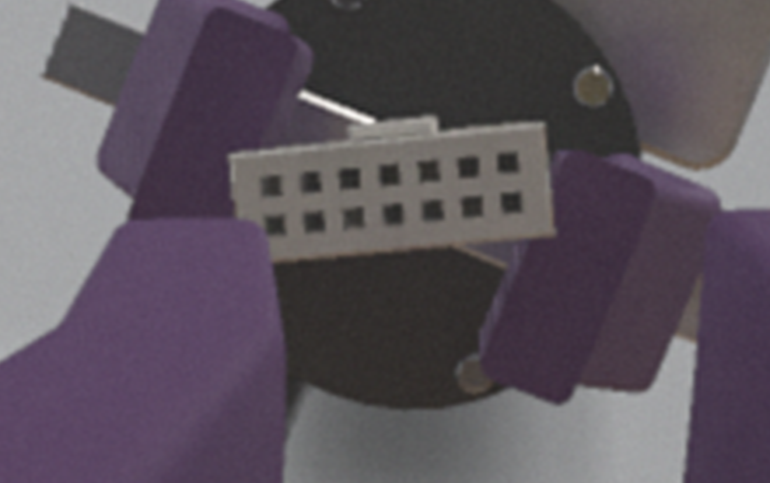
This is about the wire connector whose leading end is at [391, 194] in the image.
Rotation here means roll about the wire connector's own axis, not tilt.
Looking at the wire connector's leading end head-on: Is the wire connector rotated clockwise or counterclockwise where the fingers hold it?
counterclockwise
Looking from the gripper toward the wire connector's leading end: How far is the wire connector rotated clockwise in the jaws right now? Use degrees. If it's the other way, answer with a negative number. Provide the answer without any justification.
28
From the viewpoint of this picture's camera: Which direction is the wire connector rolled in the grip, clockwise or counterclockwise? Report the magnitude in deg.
28° counterclockwise
